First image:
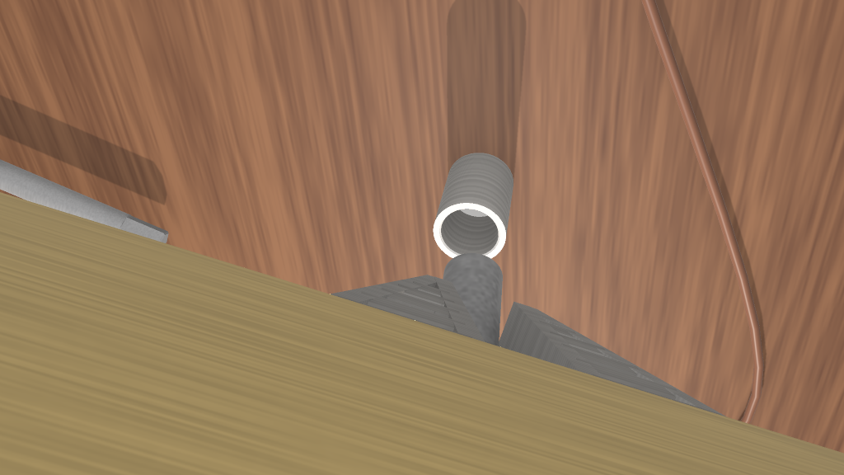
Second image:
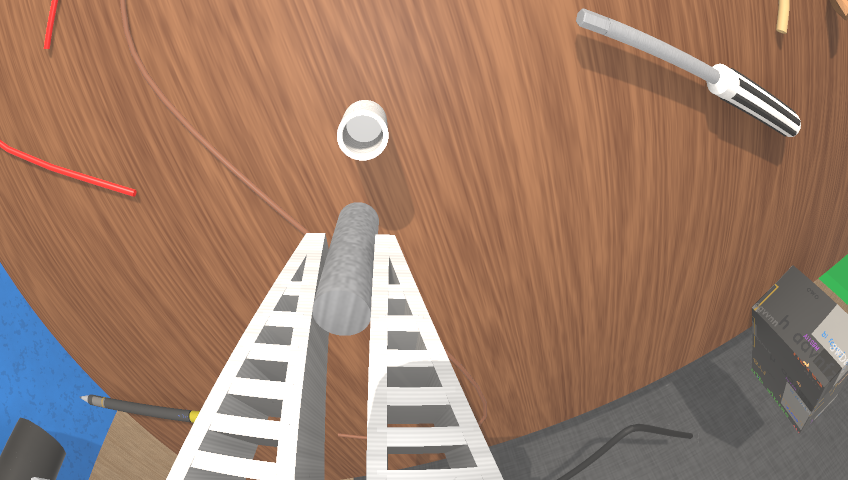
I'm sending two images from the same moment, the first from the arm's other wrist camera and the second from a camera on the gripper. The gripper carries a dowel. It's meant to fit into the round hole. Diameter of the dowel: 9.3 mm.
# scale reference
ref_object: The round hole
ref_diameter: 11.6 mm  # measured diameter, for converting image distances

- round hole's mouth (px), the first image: [469, 233]
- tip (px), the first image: [473, 276]
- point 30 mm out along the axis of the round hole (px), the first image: [447, 337]
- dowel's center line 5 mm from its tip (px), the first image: [470, 297]
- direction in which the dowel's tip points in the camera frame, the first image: [0.13, -0.60, 0.79]
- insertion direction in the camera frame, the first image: [0.18, -0.58, 0.80]
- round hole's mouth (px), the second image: [362, 136]
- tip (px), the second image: [358, 221]
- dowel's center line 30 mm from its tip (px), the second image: [342, 305]
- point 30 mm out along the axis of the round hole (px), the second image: [357, 171]
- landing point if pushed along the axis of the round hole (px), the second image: [362, 177]
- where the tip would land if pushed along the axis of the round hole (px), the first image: [490, 183]

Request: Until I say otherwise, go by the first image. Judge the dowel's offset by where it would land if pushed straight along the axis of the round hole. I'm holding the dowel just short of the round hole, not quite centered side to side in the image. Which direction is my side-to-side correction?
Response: Leftward.

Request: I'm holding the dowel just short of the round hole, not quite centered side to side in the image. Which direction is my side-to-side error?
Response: Rightward.

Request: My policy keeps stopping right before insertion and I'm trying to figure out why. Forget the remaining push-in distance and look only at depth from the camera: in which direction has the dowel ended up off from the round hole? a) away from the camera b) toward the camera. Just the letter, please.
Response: b

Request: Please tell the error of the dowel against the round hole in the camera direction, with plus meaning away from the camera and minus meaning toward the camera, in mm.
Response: -12.4 mm
